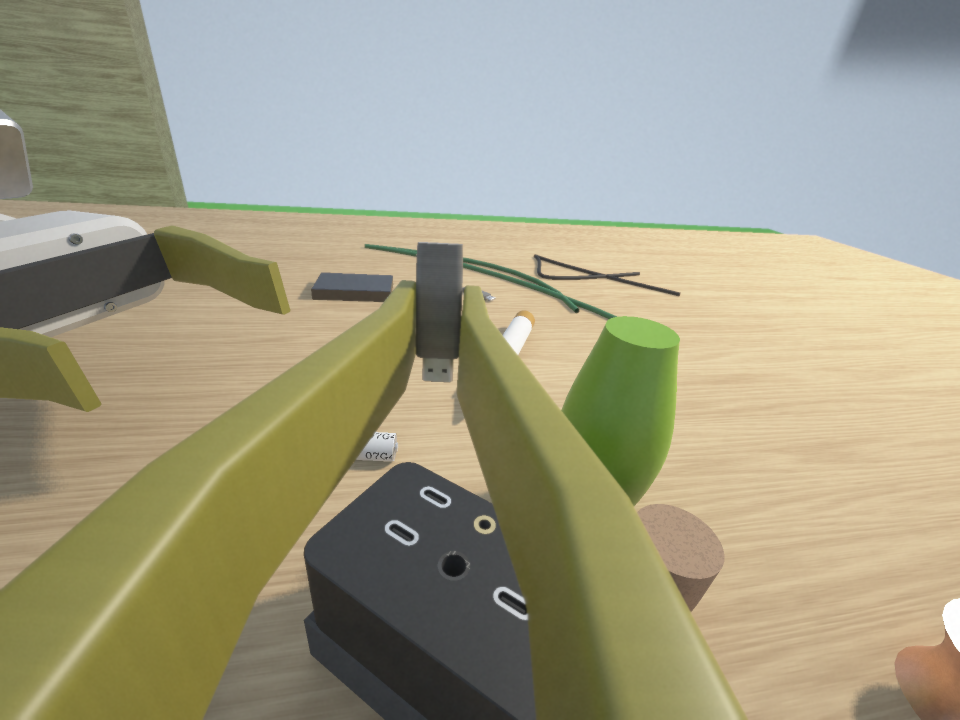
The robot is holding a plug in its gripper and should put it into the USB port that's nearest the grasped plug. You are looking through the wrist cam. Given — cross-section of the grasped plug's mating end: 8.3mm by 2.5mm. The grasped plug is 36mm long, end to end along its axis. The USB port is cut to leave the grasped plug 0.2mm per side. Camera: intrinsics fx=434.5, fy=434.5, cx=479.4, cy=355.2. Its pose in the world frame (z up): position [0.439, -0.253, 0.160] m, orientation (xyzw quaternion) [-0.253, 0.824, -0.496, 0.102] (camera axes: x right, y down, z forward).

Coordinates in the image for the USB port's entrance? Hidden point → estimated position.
(435, 496)

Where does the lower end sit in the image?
(437, 380)

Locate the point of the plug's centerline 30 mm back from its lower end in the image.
(439, 267)

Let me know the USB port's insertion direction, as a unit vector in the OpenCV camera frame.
[-0.08, 0.87, 0.49]

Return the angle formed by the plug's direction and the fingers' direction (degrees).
102.2°

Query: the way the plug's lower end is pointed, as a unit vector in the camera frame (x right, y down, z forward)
[-0.05, 0.96, 0.29]

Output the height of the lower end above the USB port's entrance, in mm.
43.2 mm

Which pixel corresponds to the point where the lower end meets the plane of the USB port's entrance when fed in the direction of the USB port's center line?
(432, 494)

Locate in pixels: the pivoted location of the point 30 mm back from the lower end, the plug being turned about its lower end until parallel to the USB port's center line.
(442, 273)

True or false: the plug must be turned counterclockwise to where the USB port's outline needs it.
False

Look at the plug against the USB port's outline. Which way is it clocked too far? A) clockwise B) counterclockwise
B

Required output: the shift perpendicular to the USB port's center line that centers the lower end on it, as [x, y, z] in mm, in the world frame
[-1.2, 0.2, 0.0]

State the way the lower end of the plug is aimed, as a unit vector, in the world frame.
[-0.14, 0.16, -0.98]

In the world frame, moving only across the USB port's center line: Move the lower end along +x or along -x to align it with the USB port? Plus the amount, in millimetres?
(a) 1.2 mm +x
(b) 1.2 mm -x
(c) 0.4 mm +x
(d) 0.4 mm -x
b

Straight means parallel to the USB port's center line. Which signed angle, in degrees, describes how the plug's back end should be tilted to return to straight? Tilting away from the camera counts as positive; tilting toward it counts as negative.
-12.3°

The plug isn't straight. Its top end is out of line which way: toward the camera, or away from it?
away
